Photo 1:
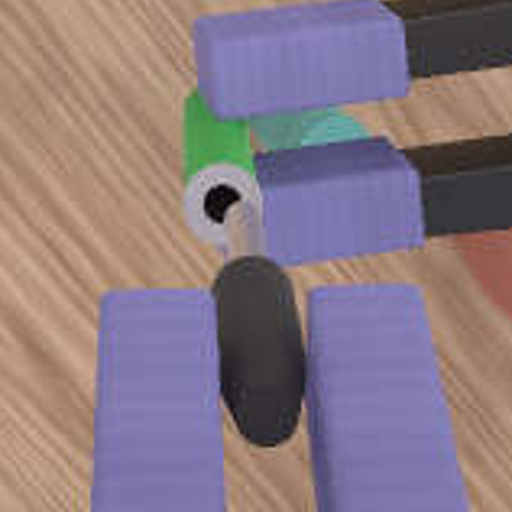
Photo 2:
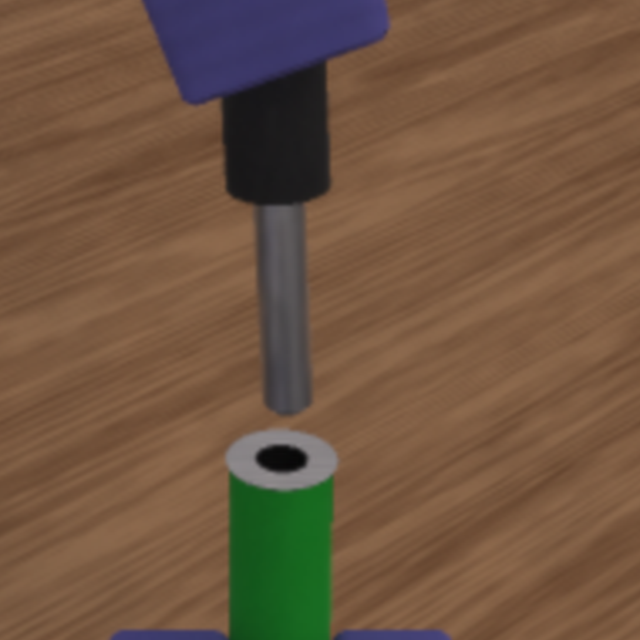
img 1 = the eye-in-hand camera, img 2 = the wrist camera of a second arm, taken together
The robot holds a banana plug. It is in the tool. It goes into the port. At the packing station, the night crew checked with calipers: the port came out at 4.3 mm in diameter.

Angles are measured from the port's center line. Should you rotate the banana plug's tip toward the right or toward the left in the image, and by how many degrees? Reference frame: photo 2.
Toward the left, 3°
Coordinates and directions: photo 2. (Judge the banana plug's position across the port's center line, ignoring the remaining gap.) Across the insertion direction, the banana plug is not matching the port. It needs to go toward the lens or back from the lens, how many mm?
Back from the lens, 2 mm.
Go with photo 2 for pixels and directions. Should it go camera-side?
No.
